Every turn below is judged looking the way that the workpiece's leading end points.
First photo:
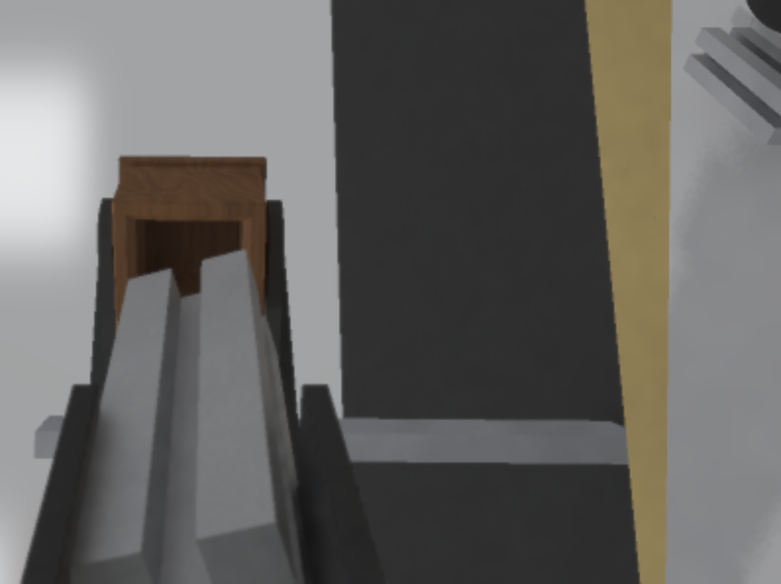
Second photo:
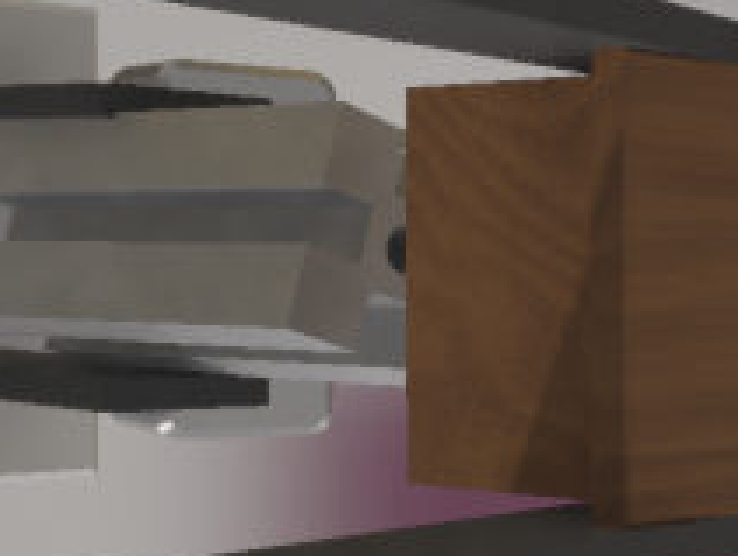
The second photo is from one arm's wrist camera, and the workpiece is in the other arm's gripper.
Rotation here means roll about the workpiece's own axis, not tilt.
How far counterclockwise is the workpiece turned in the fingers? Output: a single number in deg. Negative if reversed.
17
